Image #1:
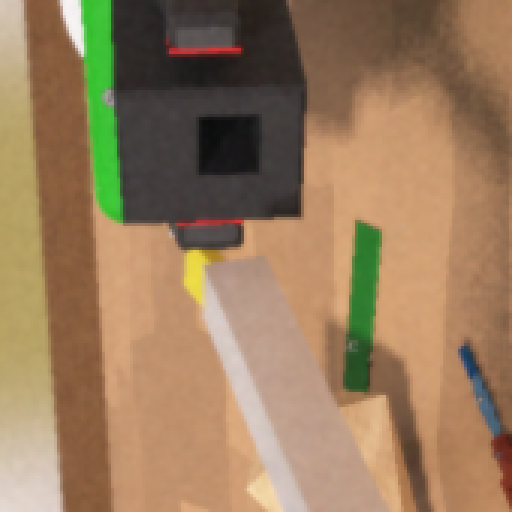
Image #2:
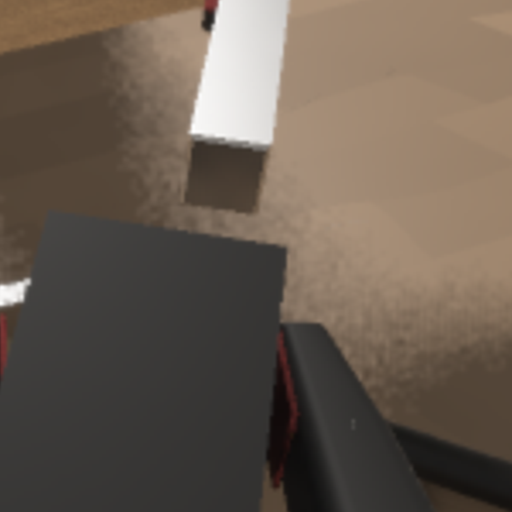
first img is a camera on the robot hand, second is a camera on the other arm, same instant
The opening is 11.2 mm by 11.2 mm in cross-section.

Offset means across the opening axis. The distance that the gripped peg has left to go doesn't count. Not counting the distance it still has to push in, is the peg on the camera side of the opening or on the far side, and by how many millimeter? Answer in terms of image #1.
On the far side, 8 mm.
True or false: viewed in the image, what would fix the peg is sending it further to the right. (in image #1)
True
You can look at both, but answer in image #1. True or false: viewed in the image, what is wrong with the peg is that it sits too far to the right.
False
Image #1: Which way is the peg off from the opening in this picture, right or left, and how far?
Left, 3 mm
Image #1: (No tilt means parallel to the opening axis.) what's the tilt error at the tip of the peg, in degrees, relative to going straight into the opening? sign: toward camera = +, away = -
+2°
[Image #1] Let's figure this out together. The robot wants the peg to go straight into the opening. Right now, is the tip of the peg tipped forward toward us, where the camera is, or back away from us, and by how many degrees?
Forward toward us, 2 degrees.
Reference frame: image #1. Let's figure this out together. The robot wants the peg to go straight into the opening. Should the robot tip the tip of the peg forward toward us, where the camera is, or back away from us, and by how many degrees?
Back away from us, 2 degrees.
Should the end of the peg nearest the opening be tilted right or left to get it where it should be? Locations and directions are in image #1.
right
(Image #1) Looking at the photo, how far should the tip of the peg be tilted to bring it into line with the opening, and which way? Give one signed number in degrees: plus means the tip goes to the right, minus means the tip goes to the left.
10°
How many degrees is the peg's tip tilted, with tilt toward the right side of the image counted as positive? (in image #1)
-10°
